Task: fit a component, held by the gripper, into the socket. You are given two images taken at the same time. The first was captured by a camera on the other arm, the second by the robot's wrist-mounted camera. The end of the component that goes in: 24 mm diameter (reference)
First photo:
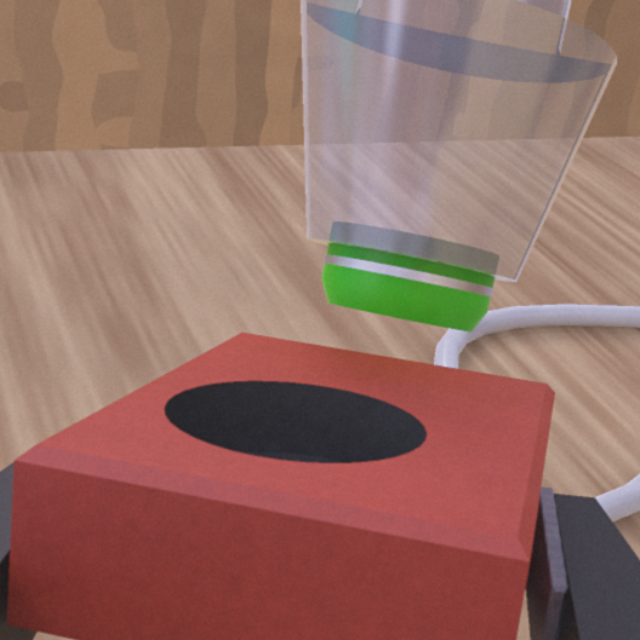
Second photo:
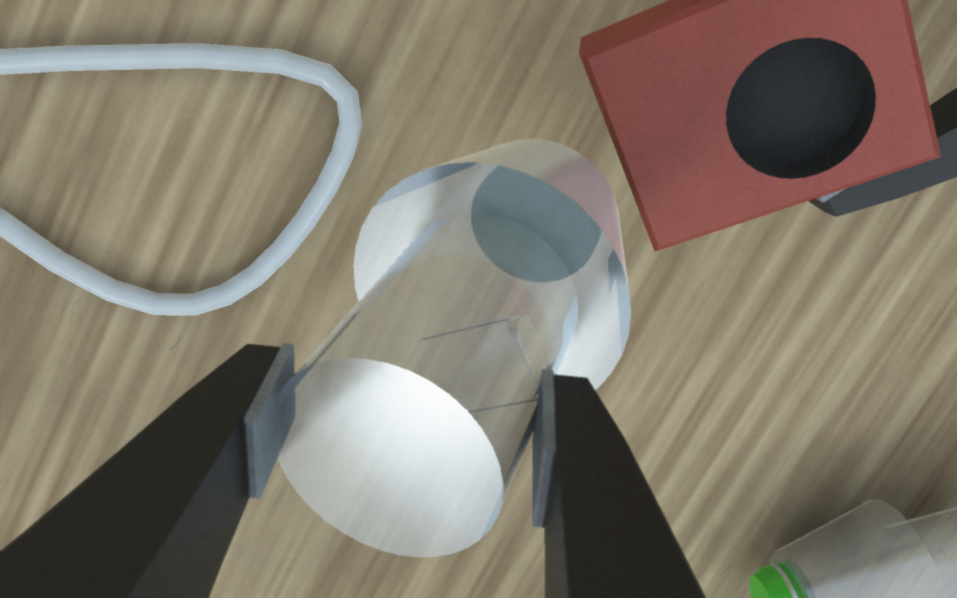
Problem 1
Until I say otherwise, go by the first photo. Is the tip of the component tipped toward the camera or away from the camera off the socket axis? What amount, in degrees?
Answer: 10 deg toward

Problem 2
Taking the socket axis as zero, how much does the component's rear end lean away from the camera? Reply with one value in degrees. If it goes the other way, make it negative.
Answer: 10

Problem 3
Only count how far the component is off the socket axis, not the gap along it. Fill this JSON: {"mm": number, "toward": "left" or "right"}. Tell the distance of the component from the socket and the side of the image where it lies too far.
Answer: {"mm": 10.3, "toward": "right"}

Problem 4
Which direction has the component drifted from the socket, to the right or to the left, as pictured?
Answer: It has drifted to the right.

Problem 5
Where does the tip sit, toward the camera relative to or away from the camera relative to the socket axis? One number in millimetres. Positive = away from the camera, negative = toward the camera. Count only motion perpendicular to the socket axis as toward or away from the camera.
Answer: 46.5

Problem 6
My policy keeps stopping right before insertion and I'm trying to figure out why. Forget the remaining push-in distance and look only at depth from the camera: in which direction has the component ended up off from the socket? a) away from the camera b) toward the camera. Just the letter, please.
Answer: a

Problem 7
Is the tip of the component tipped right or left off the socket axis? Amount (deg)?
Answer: 4 deg left

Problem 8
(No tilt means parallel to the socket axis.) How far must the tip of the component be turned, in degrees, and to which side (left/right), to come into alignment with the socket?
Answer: 4 degrees, right

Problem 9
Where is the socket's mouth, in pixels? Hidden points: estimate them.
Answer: (297, 417)

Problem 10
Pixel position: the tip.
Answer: (400, 317)

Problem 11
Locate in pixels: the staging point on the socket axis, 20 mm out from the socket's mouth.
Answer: (320, 212)

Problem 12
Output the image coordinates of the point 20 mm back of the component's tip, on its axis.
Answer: (428, 177)

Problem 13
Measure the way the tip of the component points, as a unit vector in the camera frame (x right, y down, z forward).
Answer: [-0.20, 0.98, 0.06]

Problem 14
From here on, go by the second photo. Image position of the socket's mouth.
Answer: (799, 111)

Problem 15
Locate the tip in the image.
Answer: (548, 200)

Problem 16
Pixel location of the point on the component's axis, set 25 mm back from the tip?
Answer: (512, 257)

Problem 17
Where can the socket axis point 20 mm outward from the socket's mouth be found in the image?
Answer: (825, 145)

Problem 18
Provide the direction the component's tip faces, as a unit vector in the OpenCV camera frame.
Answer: [0.31, -0.48, 0.82]

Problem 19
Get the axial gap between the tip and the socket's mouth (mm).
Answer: 2.1

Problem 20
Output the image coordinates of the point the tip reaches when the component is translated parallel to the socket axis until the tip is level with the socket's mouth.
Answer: (548, 196)

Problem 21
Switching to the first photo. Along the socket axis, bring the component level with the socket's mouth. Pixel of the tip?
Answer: (398, 331)
